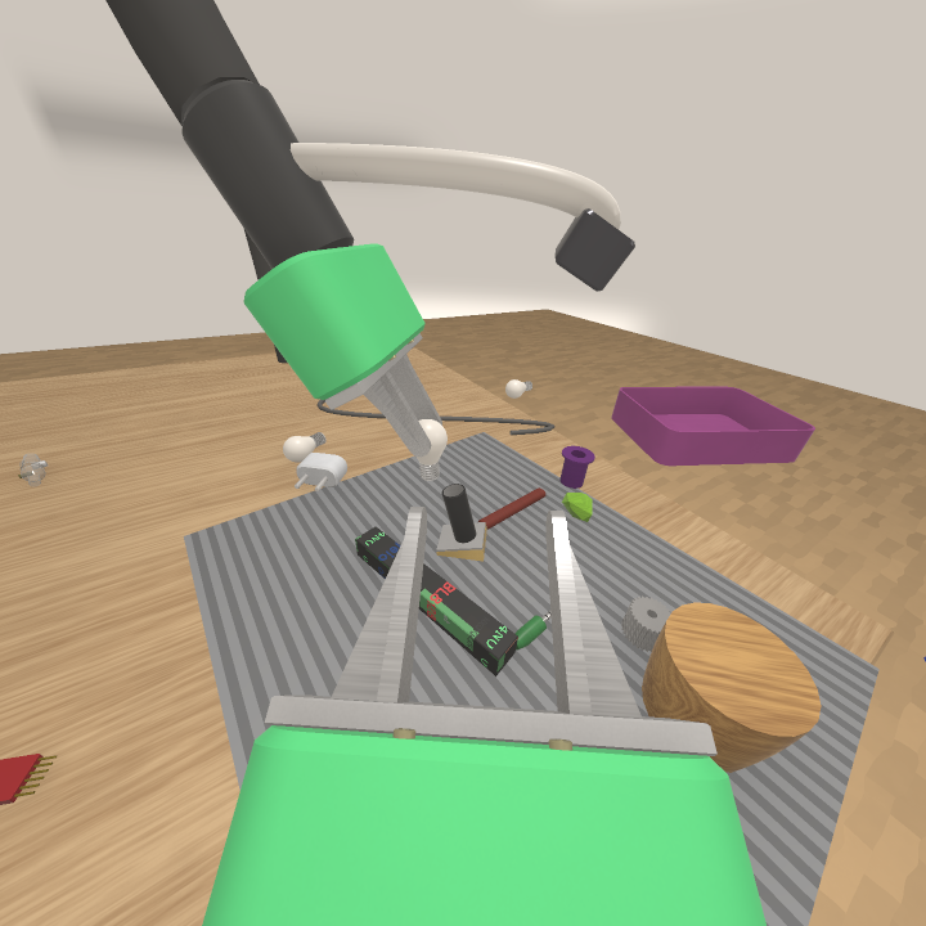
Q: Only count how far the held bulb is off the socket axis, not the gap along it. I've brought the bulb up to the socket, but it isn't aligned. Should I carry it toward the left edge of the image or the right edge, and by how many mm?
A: The right edge, 13.2 mm
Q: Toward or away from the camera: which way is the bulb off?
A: Away from the camera
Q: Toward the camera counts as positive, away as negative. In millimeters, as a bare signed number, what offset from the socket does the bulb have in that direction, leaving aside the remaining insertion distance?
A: -10.1
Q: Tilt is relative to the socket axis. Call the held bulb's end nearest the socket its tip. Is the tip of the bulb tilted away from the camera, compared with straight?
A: Yes
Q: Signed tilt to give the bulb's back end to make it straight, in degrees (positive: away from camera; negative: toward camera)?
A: +4.3°
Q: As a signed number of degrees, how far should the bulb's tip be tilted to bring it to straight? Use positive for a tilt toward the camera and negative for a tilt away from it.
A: +4.3°
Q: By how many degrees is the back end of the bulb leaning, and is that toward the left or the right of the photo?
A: 10.4°, toward the right.
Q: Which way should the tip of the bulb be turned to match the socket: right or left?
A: Right
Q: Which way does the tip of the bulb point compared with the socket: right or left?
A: Left
